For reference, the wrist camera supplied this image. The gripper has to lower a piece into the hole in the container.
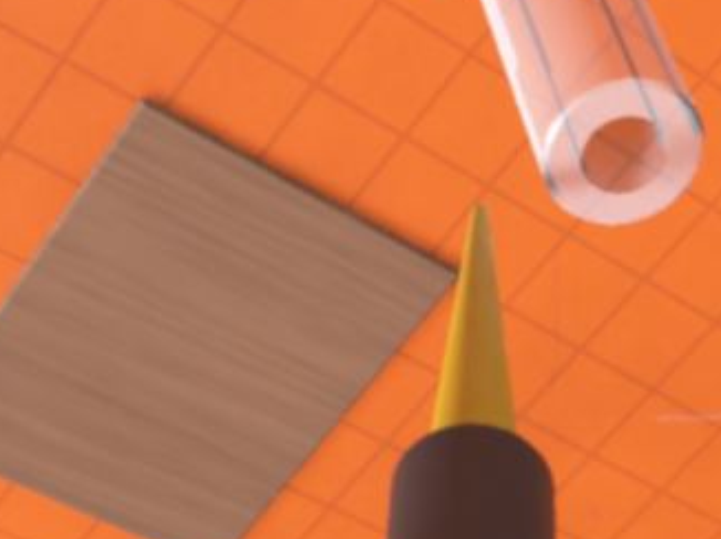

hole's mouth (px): (624, 155)
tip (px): (480, 211)
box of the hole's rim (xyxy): [581, 116, 667, 193]
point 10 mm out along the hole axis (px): (651, 220)
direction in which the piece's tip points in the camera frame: [0.03, -0.61, 0.79]
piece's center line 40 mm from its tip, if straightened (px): (574, 526)
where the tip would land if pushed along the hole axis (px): (475, 197)

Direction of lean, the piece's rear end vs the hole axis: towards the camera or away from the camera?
towards

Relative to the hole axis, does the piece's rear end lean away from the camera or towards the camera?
towards

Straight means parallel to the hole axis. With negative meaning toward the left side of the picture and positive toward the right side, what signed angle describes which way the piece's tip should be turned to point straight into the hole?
-8°

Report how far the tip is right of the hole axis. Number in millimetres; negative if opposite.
-12.8

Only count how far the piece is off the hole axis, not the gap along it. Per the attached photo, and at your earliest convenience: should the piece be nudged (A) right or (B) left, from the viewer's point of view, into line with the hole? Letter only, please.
A
